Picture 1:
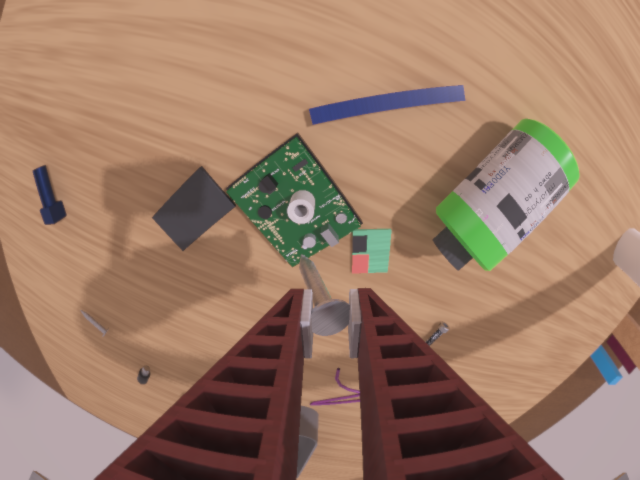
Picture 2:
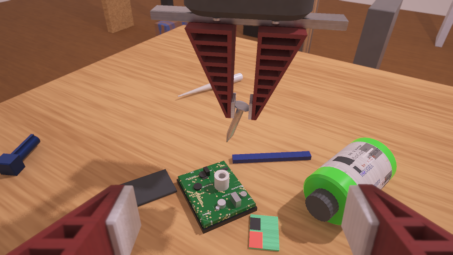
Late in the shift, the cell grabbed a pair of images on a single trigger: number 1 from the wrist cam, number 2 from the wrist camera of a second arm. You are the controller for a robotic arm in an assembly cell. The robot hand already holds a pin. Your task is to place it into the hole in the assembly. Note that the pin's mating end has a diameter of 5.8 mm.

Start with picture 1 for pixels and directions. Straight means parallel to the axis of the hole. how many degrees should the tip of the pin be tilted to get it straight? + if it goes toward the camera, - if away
+5.8°
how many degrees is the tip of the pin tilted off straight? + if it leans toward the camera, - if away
-5.8°
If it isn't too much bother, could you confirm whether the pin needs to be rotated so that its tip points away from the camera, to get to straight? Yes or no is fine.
No
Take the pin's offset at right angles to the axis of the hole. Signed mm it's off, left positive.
-4.0 mm
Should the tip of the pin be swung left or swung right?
It should be swung right.
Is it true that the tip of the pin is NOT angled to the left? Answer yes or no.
no
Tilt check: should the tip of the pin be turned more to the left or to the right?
right
